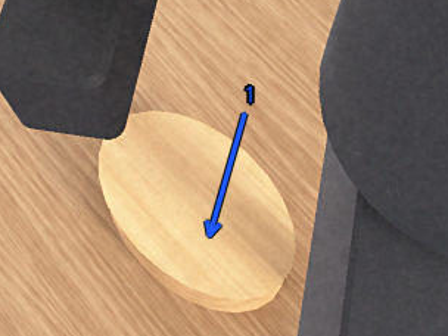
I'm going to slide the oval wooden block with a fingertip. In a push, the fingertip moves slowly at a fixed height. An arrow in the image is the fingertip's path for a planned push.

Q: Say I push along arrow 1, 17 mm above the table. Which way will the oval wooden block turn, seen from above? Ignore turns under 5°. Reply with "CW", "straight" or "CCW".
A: CW
